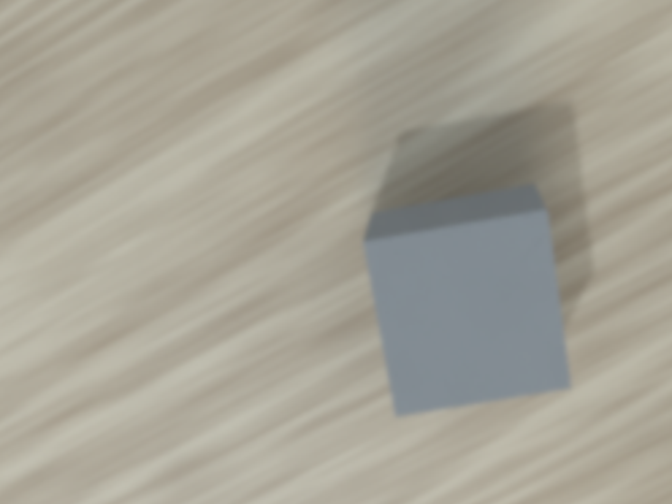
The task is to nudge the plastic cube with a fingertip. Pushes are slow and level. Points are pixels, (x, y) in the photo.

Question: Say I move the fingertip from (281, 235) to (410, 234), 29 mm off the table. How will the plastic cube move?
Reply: It slides, and turns clockwise by about 25° (seen from above).
